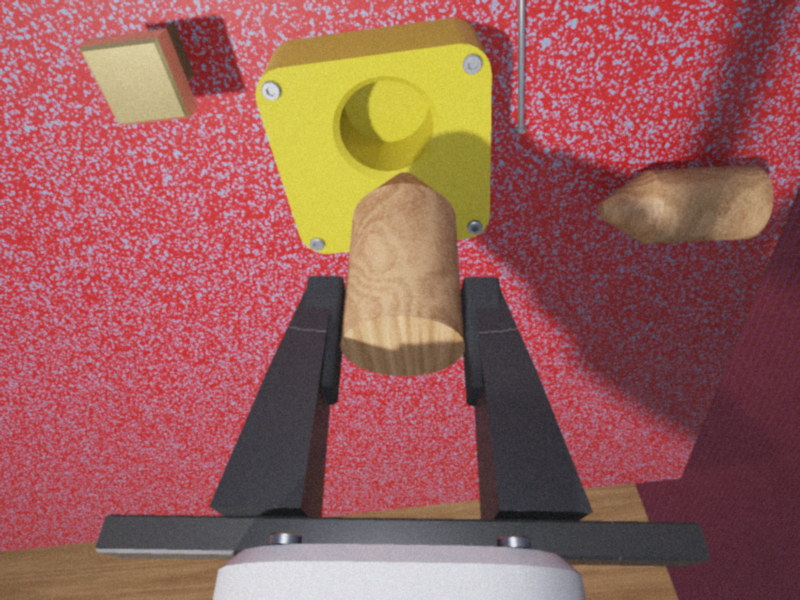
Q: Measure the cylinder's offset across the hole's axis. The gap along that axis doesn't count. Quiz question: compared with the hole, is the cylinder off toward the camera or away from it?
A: Away from it
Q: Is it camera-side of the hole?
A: No.
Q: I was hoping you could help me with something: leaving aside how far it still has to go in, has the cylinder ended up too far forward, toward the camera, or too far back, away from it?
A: back
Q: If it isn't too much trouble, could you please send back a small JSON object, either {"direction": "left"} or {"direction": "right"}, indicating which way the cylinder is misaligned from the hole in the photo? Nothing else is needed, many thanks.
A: {"direction": "right"}
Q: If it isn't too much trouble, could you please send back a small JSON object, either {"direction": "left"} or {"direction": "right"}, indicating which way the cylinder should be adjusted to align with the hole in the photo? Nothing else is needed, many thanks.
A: {"direction": "left"}
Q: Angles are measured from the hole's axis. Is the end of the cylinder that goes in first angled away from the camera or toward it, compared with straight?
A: toward
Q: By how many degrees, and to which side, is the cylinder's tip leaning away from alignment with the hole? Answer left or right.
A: 2 degrees, right
